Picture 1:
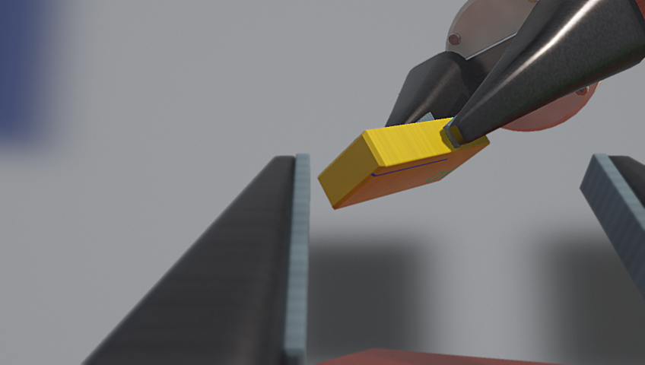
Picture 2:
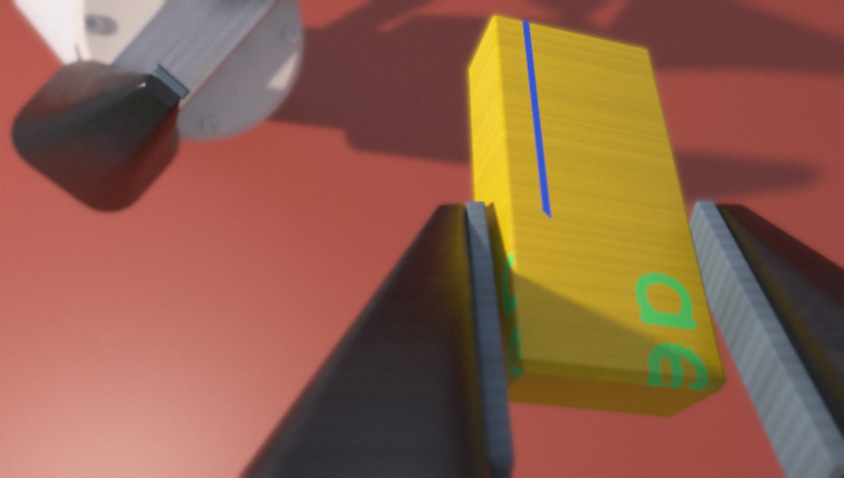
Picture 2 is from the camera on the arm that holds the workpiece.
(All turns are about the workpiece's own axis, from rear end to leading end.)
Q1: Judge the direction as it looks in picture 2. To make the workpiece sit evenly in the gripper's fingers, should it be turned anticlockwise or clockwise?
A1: Anticlockwise
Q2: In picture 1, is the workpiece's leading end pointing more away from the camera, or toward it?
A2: Toward
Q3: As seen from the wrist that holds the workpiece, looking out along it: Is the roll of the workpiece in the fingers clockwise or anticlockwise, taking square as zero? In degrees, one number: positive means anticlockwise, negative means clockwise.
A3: -15
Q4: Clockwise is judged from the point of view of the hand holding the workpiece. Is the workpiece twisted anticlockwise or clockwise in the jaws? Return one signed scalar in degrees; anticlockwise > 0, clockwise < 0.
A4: -15
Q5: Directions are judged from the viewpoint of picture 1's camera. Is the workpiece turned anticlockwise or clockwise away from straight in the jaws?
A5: Anticlockwise
